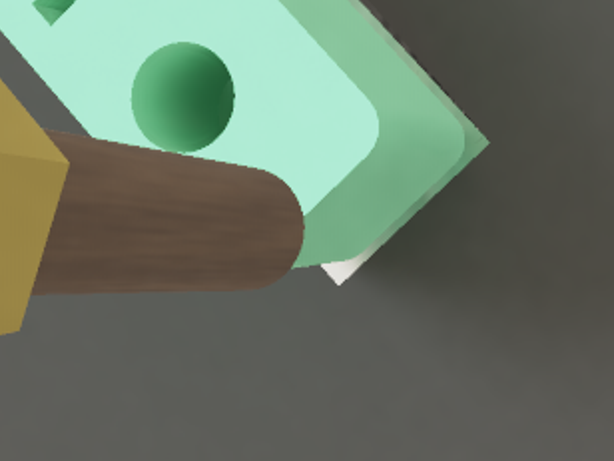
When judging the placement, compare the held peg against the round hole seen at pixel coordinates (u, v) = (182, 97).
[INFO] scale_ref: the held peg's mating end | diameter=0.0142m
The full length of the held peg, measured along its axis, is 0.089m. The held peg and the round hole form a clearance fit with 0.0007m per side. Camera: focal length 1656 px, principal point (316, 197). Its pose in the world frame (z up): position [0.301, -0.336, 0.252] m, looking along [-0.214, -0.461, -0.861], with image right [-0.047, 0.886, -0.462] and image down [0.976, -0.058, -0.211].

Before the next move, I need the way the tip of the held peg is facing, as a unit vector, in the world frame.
[-0.17, -0.17, -0.97]

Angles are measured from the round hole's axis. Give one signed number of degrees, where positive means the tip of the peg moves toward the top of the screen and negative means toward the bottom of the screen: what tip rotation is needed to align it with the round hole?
3

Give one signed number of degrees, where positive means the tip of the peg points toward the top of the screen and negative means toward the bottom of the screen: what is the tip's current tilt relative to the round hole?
-3

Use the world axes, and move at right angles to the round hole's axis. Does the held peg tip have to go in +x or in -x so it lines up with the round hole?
-x

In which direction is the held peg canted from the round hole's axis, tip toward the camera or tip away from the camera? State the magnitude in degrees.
1° toward

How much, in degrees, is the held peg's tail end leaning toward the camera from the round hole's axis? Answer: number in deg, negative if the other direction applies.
-1

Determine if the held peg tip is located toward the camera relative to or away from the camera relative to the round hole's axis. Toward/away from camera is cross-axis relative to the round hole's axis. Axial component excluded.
Toward

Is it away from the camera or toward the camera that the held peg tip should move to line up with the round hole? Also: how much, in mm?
24 mm away

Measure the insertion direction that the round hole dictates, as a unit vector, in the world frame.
[-0.22, -0.19, -0.96]

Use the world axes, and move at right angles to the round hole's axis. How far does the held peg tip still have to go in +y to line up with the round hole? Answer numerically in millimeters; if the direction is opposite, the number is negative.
-21

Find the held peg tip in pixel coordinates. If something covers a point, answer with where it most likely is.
(250, 229)

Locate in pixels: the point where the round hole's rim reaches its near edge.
(234, 100)

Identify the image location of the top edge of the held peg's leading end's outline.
(254, 181)

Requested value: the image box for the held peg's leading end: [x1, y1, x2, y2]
[206, 181, 295, 276]

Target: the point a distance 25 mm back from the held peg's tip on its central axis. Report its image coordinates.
(166, 222)

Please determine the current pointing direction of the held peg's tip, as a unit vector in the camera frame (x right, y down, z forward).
[0.31, 0.05, 0.95]

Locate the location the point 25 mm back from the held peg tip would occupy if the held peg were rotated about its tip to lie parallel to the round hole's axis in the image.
(170, 233)

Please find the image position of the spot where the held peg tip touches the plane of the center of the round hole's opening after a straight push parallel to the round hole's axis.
(335, 224)
